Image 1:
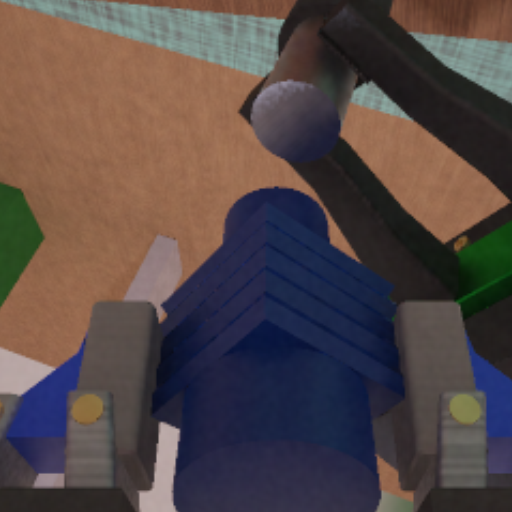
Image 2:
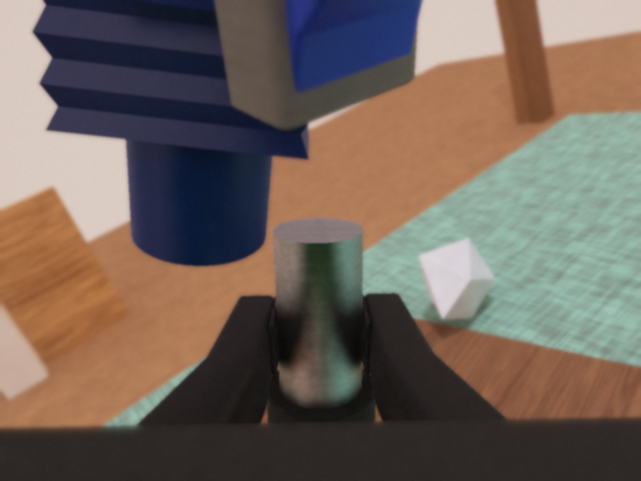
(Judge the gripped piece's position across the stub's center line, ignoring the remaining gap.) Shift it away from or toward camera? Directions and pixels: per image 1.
Toward
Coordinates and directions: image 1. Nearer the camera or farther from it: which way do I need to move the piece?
Nearer the camera.
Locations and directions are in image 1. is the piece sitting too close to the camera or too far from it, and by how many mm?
too far from the camera, 23.6 mm
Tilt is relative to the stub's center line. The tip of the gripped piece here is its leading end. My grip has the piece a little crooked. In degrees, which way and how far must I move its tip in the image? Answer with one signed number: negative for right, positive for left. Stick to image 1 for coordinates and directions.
-13°
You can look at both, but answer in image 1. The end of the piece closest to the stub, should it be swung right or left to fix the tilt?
It should be swung right.
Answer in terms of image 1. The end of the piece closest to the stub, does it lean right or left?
It leans left.
